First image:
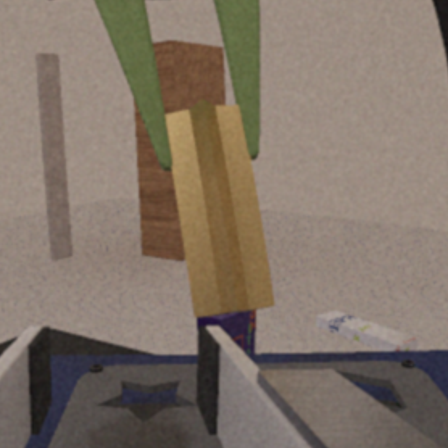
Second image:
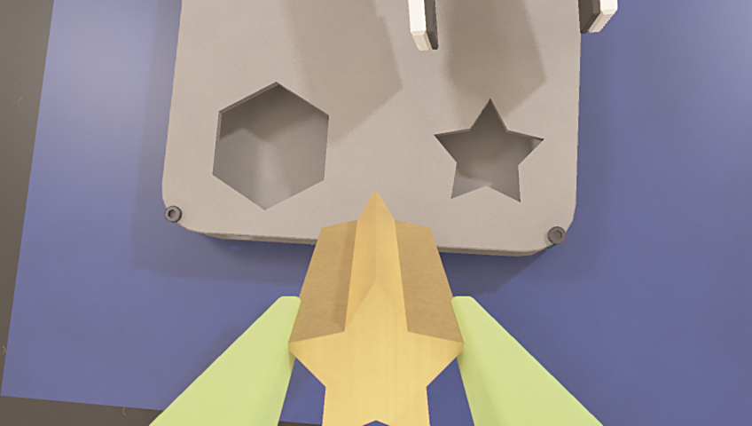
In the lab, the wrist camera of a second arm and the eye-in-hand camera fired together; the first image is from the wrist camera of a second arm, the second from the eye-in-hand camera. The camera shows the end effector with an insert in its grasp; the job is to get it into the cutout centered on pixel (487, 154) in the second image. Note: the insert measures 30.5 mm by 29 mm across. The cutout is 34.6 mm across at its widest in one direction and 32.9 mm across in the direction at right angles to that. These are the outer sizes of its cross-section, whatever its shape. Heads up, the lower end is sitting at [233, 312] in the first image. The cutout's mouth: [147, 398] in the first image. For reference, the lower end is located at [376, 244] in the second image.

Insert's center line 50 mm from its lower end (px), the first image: [213, 184]
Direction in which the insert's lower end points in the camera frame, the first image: [0.13, 0.99, -0.03]
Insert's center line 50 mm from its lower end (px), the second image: [376, 308]
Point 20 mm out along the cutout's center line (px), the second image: [491, 138]
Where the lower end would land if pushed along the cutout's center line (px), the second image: [382, 250]
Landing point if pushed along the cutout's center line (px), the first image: [233, 361]
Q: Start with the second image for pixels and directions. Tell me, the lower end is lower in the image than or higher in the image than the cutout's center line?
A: Lower
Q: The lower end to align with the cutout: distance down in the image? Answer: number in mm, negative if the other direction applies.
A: -30
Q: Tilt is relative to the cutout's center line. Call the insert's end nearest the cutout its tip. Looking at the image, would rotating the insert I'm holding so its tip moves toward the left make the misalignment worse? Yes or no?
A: Yes
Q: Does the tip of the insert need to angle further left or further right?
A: Further right
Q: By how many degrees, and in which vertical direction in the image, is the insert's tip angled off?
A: 20.6° up
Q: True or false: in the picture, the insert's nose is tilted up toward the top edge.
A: True
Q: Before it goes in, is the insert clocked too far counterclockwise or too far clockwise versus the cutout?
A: counterclockwise
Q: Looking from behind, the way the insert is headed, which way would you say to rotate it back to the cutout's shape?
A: Clockwise.
